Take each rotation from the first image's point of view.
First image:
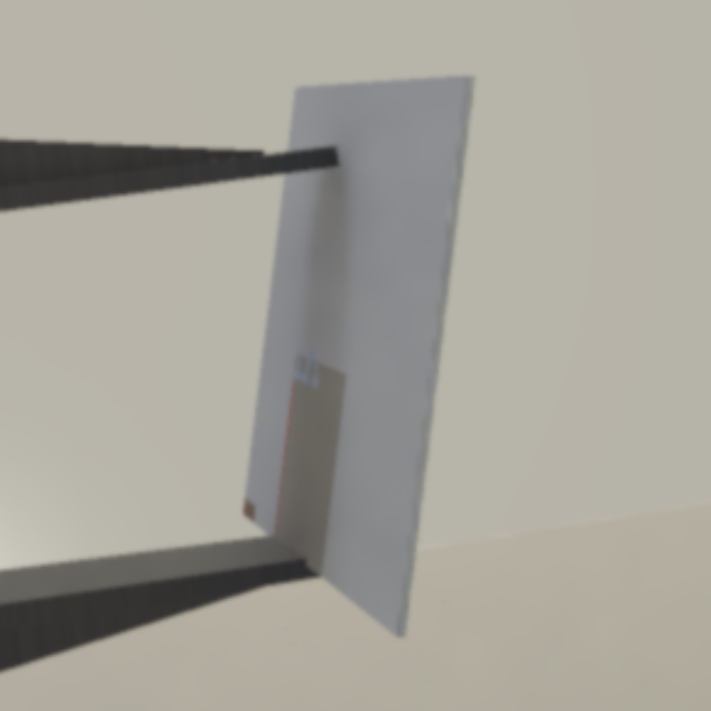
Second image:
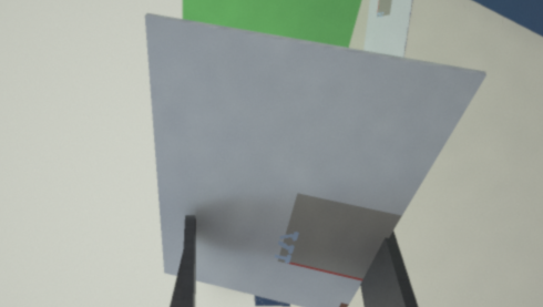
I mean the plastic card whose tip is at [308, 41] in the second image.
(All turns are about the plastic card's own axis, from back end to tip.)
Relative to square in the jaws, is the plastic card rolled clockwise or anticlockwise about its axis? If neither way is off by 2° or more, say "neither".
Clockwise
